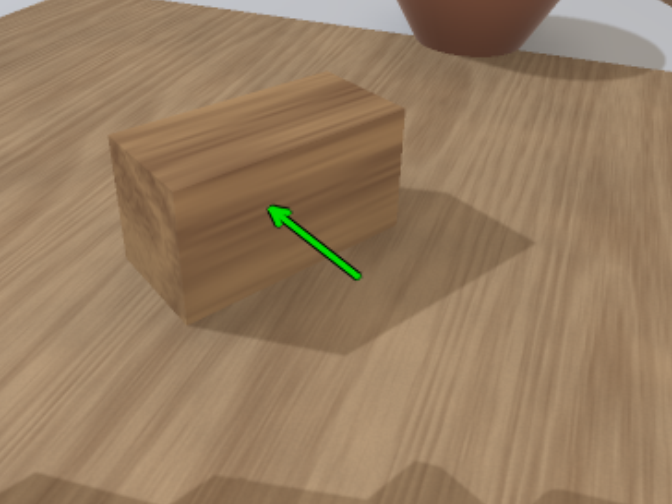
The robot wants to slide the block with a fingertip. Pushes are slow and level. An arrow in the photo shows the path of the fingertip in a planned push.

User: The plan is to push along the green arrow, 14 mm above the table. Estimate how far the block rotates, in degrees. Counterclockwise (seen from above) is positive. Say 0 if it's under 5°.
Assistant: 0

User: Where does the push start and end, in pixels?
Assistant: From (357, 276) to (271, 209)
